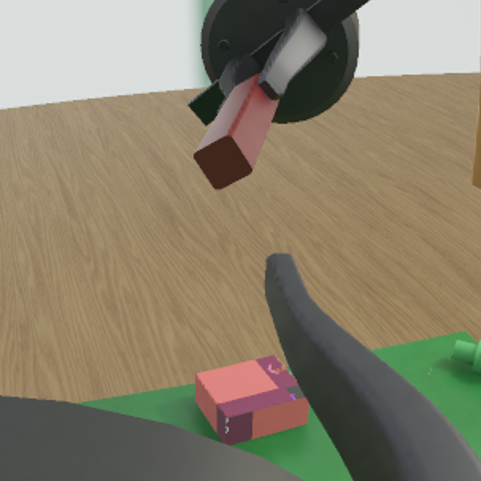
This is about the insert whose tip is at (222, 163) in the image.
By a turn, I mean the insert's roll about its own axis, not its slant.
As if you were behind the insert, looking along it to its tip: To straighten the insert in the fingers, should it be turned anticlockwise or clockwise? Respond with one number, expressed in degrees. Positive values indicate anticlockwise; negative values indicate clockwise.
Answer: -8
